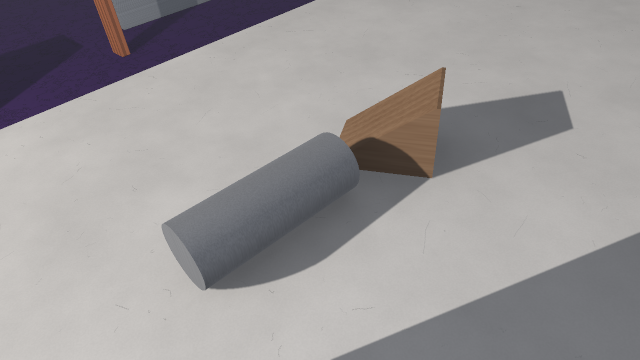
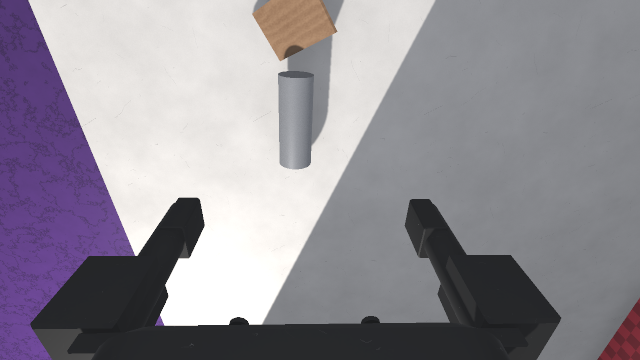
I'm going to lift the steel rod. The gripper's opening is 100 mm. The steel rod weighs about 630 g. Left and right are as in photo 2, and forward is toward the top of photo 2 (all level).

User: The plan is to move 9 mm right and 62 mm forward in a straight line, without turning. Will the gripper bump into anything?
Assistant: No.
